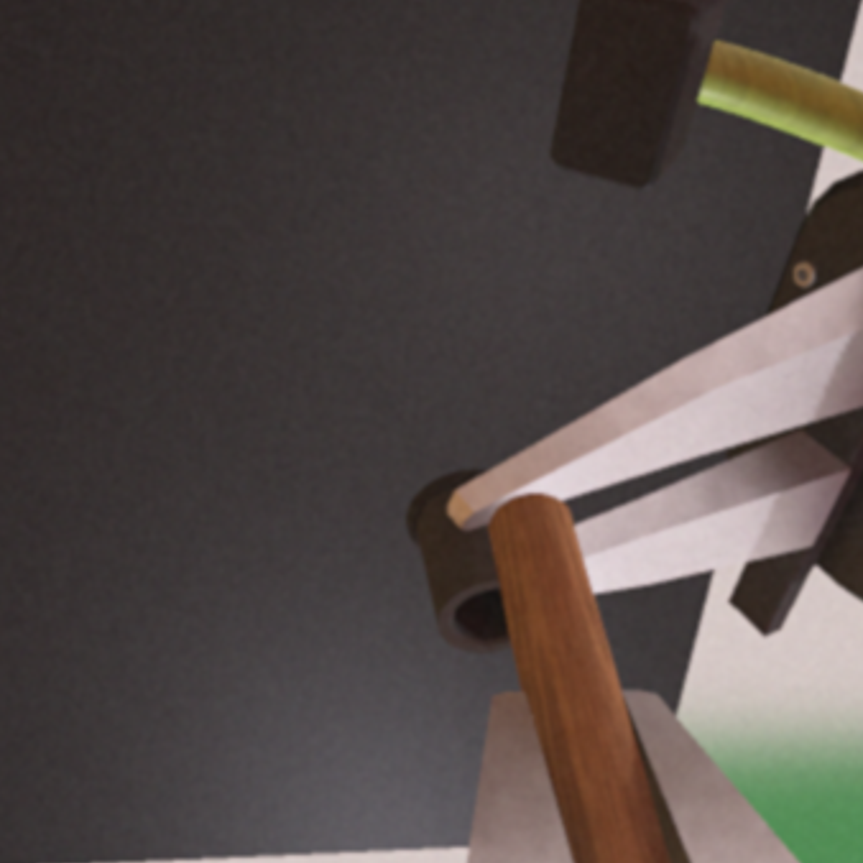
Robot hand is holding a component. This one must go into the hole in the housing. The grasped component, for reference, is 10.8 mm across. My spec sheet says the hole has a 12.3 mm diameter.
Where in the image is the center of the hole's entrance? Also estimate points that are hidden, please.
[493, 617]
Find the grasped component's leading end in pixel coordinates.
[528, 517]
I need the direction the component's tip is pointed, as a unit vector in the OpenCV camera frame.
[-0.01, -0.65, 0.76]
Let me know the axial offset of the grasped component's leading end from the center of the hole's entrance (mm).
4.9 mm
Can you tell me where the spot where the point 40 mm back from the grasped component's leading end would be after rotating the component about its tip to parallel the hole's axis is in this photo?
[615, 782]
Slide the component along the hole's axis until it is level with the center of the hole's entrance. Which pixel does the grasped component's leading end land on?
[520, 492]
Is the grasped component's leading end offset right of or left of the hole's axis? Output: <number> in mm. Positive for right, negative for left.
+8.8
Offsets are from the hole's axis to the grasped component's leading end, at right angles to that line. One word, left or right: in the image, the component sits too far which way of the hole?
right
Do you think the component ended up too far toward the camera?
Yes
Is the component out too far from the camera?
No
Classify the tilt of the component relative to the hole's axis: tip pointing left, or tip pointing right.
Right
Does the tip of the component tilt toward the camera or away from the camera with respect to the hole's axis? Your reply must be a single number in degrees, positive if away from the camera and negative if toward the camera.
+4
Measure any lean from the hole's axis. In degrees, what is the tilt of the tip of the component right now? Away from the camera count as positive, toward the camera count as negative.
+4°
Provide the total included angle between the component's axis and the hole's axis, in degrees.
5°
